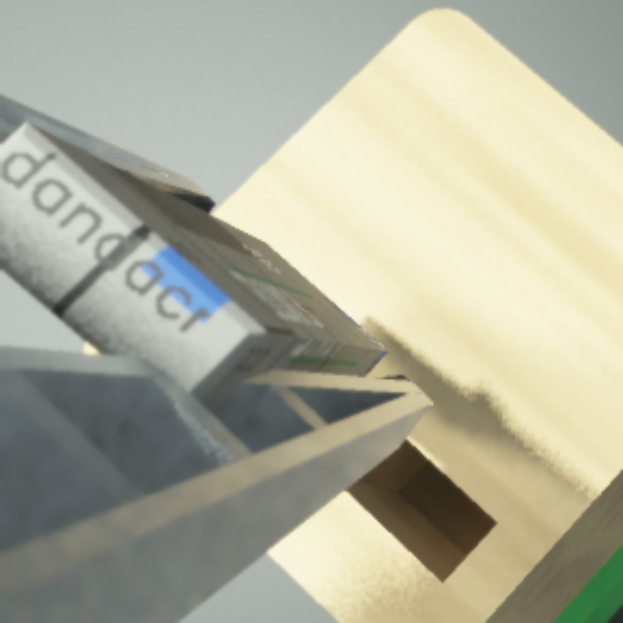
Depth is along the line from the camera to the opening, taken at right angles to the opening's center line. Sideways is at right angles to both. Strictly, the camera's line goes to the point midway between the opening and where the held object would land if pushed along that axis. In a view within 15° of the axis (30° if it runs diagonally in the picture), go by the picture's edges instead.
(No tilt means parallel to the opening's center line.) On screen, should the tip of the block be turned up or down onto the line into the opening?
down
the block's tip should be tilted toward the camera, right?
yes
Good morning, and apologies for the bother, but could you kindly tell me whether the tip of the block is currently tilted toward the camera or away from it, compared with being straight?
Away
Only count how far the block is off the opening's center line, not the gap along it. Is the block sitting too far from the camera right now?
Yes
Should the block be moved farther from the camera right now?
No
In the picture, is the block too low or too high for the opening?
It's too high in the picture.
